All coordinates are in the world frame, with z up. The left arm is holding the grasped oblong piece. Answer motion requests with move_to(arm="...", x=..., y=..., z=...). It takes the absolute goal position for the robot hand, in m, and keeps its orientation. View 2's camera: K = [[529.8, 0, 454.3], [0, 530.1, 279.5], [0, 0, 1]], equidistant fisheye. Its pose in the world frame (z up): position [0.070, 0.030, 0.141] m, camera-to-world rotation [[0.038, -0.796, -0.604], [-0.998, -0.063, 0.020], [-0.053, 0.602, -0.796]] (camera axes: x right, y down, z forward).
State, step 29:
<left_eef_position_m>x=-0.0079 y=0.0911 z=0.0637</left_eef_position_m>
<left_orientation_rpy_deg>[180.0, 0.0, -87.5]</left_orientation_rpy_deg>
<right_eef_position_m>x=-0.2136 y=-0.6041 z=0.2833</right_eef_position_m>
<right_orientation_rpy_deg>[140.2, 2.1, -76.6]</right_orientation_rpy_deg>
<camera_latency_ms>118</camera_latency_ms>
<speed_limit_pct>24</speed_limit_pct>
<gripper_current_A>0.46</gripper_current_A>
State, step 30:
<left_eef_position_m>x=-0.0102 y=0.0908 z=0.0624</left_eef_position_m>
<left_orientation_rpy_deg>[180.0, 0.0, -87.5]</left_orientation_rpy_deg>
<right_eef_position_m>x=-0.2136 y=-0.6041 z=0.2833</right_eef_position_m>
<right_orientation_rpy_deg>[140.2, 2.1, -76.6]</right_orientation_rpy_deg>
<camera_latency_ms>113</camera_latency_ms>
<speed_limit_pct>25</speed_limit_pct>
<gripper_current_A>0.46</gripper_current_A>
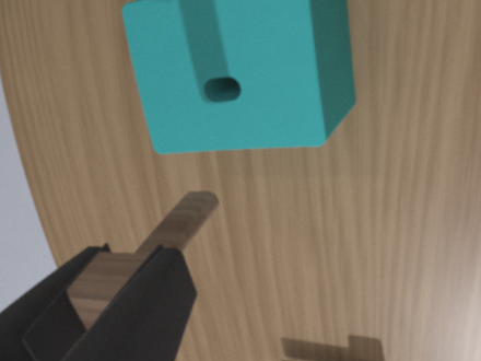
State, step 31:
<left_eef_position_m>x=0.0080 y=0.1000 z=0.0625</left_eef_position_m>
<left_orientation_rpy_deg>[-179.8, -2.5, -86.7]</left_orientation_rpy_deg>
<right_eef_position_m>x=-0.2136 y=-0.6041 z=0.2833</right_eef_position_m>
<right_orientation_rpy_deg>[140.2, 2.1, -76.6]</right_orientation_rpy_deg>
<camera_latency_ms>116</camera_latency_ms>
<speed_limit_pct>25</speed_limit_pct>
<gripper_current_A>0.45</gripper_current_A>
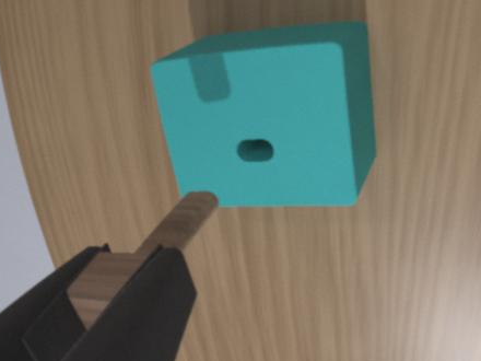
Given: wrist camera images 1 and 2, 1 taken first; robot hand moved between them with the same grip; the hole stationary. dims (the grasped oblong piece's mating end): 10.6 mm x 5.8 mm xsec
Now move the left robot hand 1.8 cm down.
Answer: move_to(arm="left", x=0.0080, y=0.1000, z=0.0445)
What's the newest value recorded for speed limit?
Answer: 25%
